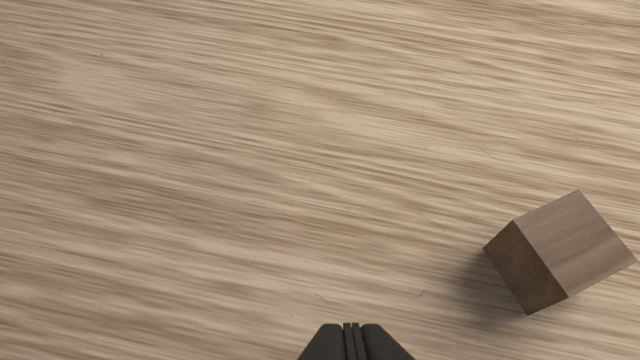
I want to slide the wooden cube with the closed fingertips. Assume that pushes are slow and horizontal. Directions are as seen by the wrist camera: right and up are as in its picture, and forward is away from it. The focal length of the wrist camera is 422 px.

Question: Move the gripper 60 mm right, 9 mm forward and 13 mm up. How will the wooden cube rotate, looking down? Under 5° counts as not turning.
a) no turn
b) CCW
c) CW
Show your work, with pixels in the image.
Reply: The push goes from (349, 352) to (569, 290).
In the image, it goes mostly right.
The center of mass is at (552, 254). Projected to the push's height, it's at (557, 250).
The push's line passes below the center of mass.
Pushing right, below the center of mass, turns it counterclockwise.
Answer: b

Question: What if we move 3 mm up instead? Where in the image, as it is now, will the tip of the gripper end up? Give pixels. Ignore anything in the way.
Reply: (349, 340)

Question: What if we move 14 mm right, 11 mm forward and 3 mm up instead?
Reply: (397, 325)

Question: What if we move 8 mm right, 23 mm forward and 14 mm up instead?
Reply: (369, 273)
